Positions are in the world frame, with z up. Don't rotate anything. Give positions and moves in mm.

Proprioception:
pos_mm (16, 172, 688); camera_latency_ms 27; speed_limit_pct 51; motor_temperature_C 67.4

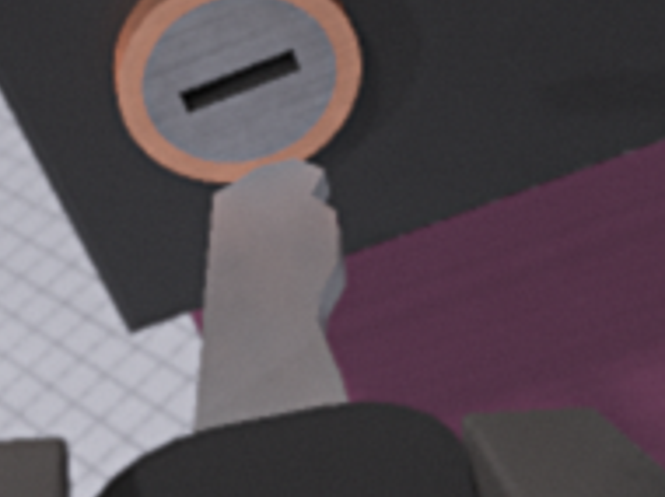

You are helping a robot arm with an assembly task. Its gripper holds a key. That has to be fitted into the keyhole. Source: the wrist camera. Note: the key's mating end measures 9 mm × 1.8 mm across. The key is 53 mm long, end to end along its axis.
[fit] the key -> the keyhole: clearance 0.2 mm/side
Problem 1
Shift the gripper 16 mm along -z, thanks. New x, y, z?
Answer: (16, 172, 672)
